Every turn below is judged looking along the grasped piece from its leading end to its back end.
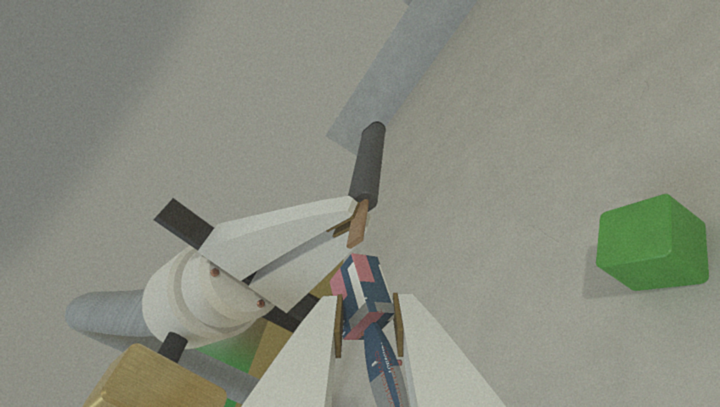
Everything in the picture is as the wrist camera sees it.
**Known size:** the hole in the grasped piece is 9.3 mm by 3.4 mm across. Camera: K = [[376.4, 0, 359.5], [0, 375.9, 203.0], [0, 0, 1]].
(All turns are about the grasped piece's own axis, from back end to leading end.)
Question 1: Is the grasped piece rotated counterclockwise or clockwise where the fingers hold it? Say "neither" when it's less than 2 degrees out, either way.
counterclockwise
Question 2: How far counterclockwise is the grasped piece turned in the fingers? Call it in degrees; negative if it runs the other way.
32
